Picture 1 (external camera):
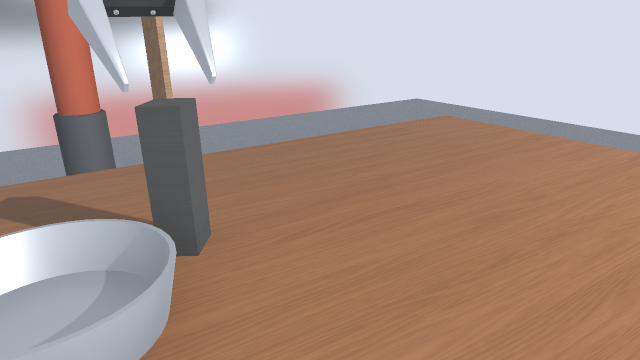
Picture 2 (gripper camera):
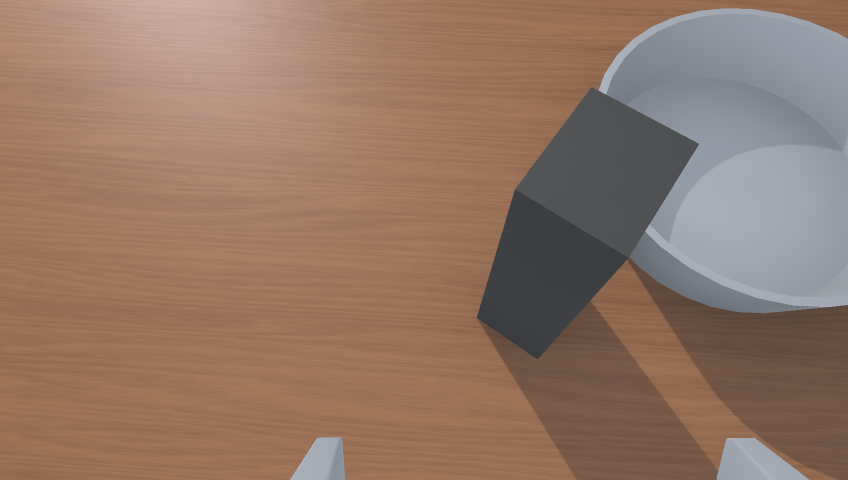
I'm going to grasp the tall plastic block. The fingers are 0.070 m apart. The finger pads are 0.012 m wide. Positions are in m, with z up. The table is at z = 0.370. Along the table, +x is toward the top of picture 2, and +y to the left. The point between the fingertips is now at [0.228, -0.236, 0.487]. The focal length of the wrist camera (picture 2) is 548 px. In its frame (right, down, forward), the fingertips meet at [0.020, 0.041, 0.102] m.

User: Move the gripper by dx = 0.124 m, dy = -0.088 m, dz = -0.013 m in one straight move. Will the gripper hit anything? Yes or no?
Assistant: Yes
